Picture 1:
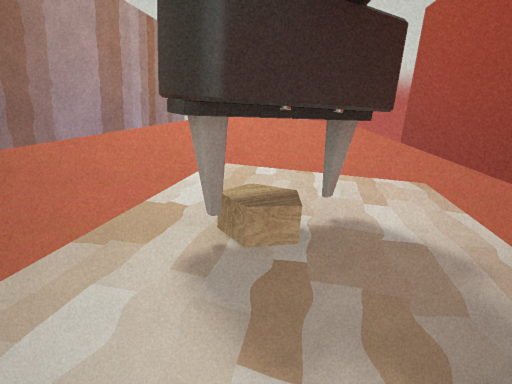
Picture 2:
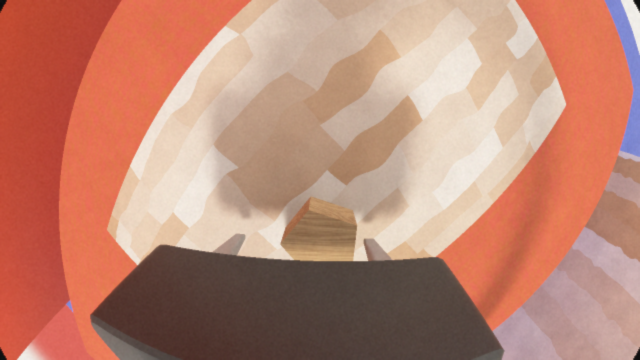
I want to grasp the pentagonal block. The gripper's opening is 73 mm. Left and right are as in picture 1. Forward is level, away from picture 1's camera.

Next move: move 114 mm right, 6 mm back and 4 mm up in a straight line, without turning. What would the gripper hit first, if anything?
The pentagonal block
